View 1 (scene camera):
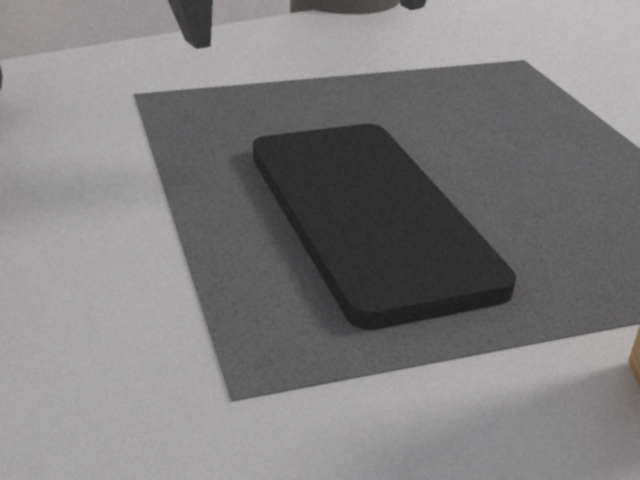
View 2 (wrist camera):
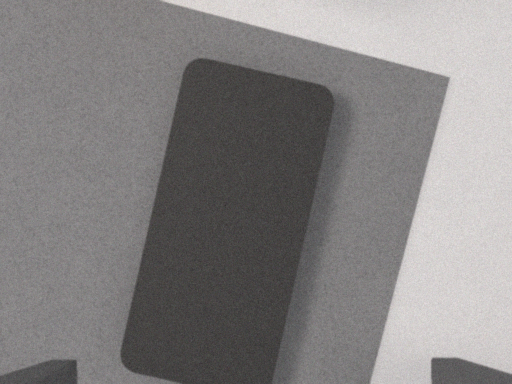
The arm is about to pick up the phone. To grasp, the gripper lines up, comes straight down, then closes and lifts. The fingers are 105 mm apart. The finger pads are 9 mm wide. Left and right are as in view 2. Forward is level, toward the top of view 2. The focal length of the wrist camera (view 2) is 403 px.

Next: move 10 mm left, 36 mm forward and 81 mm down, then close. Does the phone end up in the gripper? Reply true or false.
true

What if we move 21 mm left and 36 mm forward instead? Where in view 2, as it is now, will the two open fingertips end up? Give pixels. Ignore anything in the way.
(6, 253) and (361, 252)

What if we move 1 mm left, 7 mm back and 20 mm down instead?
(98, 367) and (402, 366)

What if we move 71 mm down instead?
(143, 306) and (365, 305)
